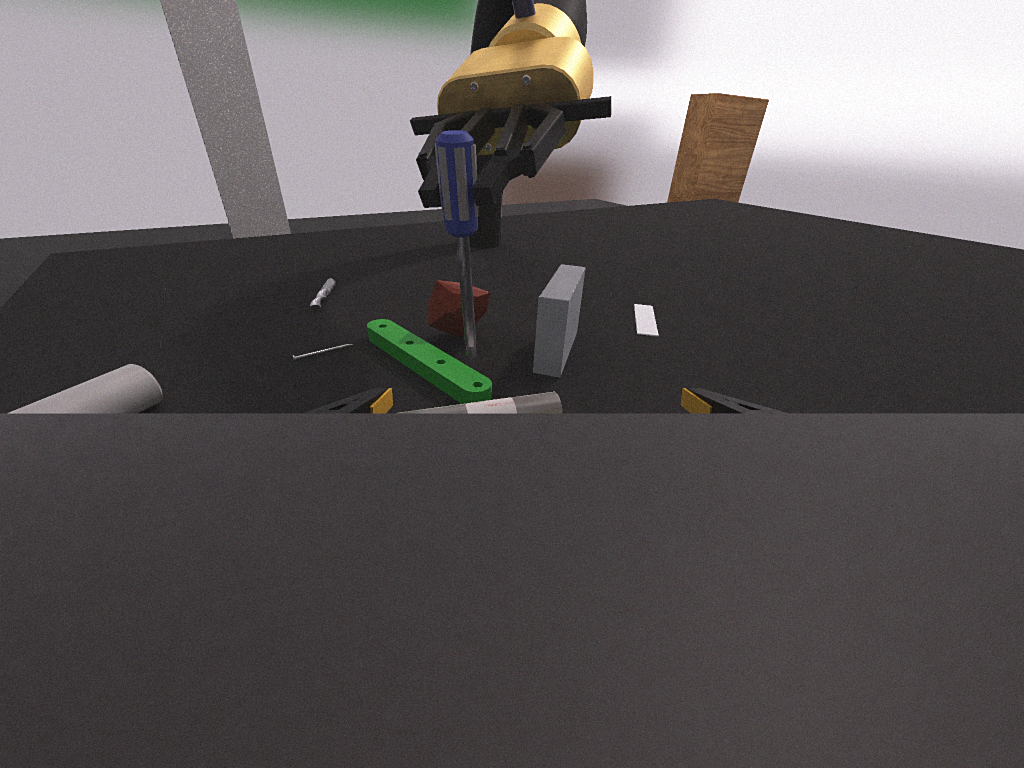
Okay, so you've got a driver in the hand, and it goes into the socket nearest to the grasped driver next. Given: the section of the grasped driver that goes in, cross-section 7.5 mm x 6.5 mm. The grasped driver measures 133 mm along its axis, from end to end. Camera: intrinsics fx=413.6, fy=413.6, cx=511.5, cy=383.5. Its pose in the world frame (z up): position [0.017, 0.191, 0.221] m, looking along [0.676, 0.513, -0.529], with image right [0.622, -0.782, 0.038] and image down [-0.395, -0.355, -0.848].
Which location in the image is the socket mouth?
(477, 384)

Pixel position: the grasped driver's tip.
(471, 355)

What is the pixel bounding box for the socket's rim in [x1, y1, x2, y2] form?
[472, 381, 482, 387]

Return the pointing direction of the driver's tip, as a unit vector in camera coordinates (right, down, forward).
[0.00, 0.77, 0.64]

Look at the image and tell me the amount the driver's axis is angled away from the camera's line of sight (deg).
54.5

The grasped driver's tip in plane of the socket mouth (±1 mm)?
no

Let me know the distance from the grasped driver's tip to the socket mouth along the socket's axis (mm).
22

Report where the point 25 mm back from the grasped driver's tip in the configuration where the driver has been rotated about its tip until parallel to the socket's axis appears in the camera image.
(471, 322)

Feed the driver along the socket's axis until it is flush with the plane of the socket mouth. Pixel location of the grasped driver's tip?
(472, 383)

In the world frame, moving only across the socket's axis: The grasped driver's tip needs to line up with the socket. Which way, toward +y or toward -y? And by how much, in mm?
4 mm -y

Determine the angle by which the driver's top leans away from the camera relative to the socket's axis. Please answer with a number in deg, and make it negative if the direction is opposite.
-7.4

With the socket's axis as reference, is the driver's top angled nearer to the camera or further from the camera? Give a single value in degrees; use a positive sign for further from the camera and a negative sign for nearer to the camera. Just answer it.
-7.4

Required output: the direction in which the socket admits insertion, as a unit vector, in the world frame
[0.00, 0.00, -1.00]

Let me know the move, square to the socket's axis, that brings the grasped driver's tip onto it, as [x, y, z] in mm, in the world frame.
[1.7, -3.7, 0.0]

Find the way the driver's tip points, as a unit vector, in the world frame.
[0.13, 0.05, -0.99]

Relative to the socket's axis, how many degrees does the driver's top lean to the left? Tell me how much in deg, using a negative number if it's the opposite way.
+2.9

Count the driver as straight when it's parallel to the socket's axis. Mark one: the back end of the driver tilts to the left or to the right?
left
